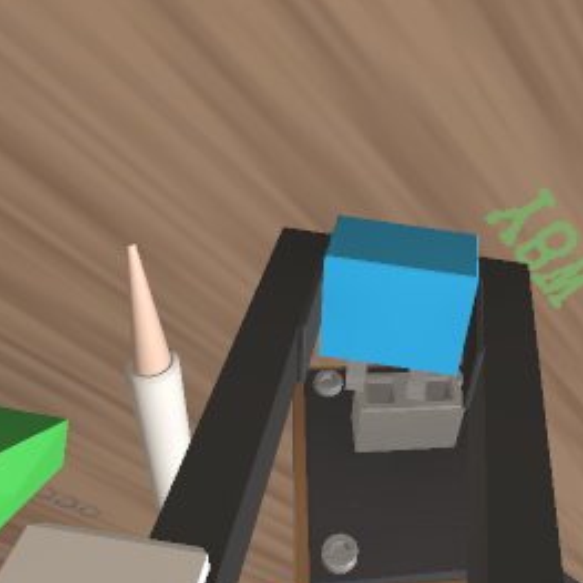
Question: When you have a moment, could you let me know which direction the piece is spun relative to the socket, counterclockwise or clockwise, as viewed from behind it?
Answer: Clockwise
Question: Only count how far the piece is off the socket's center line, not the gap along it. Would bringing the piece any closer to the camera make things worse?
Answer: Yes
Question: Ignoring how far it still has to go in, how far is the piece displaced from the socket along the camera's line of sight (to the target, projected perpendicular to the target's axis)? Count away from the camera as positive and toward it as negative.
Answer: -2.9 mm
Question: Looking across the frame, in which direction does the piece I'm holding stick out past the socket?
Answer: To the left.
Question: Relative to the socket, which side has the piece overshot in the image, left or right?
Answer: Left
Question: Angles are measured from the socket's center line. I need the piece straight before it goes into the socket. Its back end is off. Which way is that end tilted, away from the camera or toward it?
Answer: Away from the camera.
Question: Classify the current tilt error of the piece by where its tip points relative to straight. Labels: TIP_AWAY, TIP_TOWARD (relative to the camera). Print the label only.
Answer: TIP_TOWARD
